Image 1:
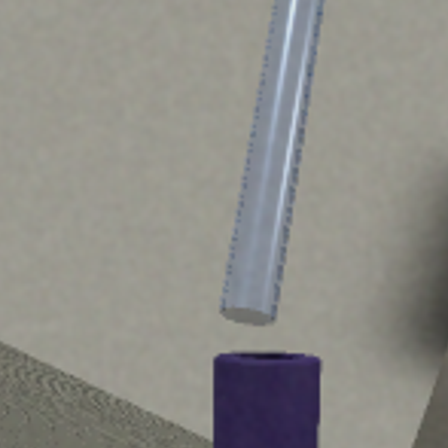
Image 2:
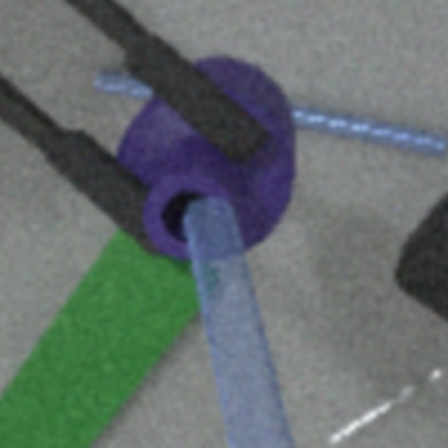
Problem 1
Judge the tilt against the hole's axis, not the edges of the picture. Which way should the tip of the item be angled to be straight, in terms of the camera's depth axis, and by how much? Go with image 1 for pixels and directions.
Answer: Away from the camera, 20°
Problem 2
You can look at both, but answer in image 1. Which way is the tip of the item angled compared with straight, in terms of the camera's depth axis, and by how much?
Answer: Toward the camera, 20°
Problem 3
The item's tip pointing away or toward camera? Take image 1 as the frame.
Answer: toward
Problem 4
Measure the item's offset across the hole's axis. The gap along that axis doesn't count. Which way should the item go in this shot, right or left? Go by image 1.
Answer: It should go right.
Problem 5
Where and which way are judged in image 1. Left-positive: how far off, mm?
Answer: 2.8 mm
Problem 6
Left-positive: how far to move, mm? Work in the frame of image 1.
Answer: -2.8 mm
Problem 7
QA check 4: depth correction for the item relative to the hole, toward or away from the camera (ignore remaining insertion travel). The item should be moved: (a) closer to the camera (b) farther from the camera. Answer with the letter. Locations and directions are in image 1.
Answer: a
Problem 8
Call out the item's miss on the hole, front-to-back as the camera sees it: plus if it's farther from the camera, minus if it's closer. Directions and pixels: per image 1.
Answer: +2.1 mm
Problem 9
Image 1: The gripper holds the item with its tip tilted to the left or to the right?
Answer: The tip is tilted to the left.
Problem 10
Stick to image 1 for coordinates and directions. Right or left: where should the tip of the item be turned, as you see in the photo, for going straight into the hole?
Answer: right
